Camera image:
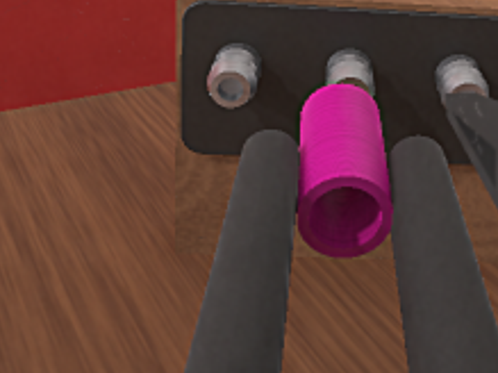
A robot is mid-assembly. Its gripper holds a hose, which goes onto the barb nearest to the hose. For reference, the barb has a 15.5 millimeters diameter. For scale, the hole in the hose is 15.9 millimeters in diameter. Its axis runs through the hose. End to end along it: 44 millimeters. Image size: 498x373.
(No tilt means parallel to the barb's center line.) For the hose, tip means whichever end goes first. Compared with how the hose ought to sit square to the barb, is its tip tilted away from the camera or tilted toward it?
Toward it
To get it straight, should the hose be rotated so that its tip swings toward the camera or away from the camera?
Away from the camera
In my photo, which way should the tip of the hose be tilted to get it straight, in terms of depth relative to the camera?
Away from the camera
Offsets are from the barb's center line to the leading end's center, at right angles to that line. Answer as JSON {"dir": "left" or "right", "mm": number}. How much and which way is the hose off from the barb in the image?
{"dir": "left", "mm": 3}
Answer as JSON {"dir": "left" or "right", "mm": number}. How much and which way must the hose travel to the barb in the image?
{"dir": "right", "mm": 3}
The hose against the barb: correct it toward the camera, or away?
away
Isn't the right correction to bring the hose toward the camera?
No
